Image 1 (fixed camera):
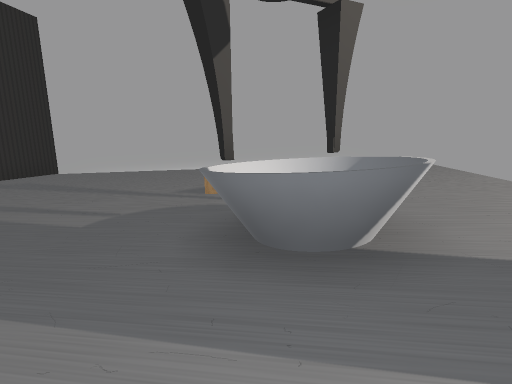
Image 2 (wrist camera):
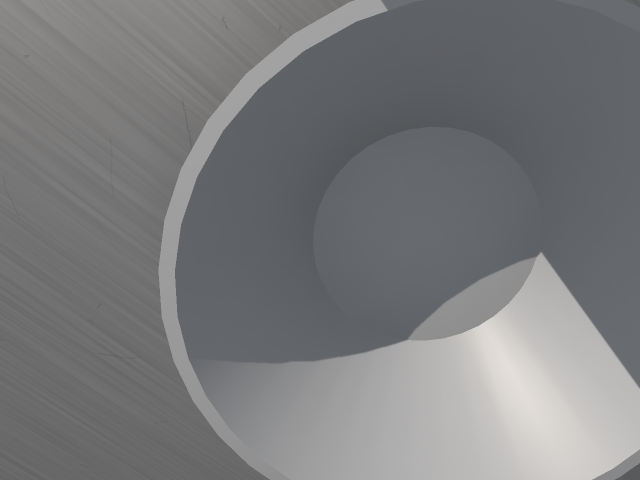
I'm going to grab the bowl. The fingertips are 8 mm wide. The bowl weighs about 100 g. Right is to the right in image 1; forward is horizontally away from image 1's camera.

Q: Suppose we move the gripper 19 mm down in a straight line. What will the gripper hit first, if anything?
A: The bowl
